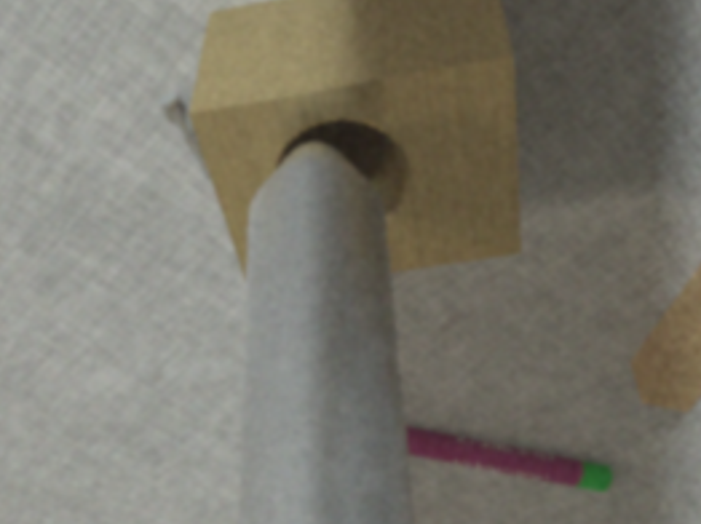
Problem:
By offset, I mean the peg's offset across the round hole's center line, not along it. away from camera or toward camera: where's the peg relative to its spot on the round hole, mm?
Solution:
toward camera, 7.3 mm
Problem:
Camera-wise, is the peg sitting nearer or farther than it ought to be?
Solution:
nearer
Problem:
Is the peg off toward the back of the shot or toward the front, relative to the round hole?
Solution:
Toward the front
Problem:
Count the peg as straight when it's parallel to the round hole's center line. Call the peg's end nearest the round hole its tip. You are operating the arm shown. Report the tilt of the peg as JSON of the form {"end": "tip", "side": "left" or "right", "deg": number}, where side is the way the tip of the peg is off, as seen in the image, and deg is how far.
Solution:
{"end": "tip", "side": "left", "deg": 2}
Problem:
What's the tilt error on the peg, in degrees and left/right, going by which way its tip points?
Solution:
2° left
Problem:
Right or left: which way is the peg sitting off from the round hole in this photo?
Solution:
left
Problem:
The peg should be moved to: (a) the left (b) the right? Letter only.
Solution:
b
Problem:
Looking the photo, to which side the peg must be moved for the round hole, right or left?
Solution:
Right
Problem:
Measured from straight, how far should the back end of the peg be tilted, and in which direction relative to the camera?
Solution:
4°, toward the camera
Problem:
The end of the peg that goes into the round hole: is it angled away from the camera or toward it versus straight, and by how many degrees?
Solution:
Toward the camera, 4°
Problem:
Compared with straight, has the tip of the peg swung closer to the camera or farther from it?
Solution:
closer
